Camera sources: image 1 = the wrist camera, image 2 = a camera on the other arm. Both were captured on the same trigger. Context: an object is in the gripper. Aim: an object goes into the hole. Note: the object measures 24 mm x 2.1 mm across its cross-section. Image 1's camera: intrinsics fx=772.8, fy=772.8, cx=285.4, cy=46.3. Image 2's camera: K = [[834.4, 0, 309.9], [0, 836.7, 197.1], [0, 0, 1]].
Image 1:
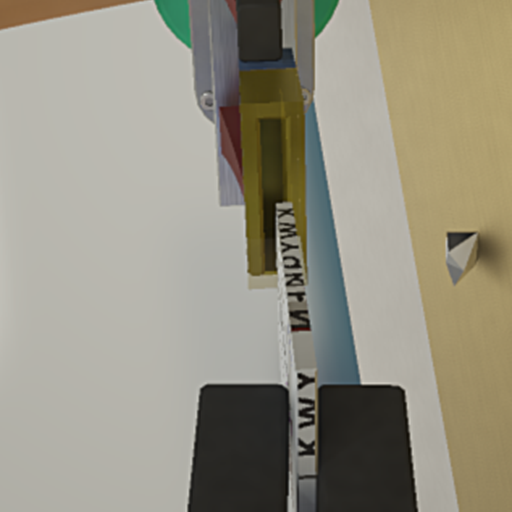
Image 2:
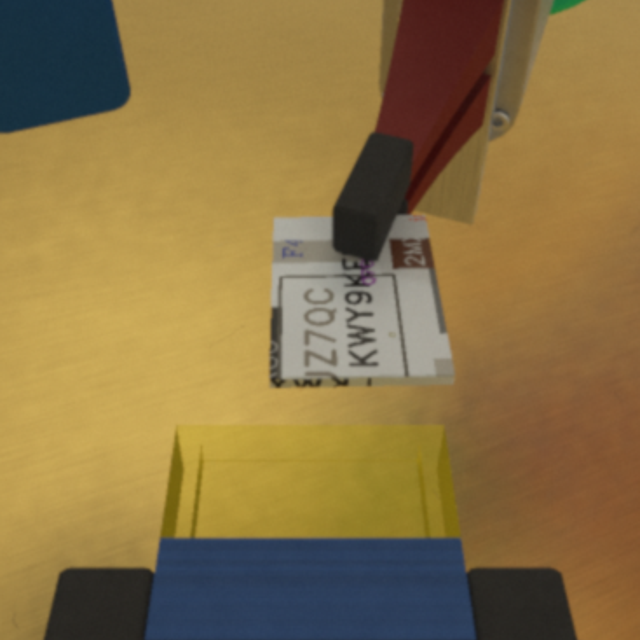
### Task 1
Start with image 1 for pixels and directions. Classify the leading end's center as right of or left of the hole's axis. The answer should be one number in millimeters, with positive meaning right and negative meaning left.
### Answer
0

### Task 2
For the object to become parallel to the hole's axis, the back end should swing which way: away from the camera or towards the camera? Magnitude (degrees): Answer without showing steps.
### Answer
Away, 1°

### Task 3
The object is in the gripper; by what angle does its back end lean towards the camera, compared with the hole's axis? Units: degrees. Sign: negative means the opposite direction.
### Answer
1

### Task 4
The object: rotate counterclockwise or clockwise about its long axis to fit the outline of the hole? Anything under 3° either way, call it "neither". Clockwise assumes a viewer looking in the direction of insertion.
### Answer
neither

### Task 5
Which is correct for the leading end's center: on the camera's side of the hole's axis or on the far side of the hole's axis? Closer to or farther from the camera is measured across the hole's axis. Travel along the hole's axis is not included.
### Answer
Far side
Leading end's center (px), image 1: (285, 279)
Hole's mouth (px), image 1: (275, 199)
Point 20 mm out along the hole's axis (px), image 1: (284, 281)
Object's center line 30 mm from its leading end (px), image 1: (305, 453)
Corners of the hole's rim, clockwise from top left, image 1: (259, 121), (286, 119), (289, 272), (265, 273)
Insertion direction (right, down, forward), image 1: [-0.07, -0.32, 0.94]
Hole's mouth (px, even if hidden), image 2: (310, 448)
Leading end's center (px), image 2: (361, 382)
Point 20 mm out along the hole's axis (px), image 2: (310, 322)
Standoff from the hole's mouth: 10 mm
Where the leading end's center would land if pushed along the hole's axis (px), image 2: (365, 450)
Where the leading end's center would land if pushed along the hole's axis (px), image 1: (280, 238)
